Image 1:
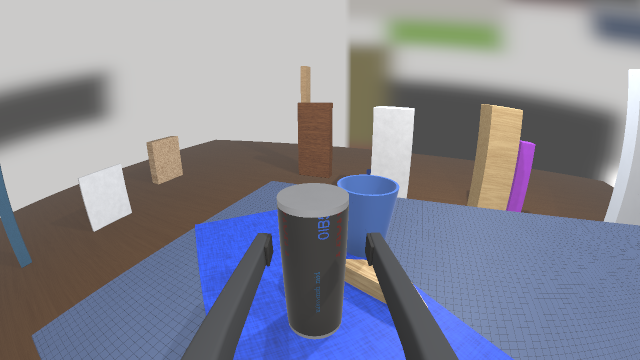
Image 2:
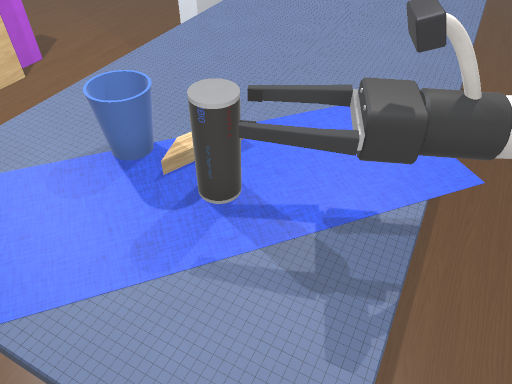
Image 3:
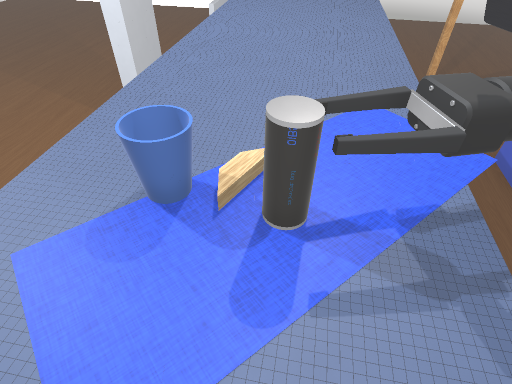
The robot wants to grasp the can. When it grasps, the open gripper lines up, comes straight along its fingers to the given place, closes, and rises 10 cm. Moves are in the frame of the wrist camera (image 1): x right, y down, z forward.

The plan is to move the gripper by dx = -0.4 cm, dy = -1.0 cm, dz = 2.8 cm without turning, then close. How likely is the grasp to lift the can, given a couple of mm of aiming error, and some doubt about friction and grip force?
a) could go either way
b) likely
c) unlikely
b

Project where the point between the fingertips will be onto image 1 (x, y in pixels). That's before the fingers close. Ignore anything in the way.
[313, 222]

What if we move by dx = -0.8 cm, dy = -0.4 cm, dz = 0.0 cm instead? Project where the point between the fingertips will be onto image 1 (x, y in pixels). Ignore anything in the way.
[307, 237]

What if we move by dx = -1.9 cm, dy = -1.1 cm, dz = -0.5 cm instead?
[289, 228]
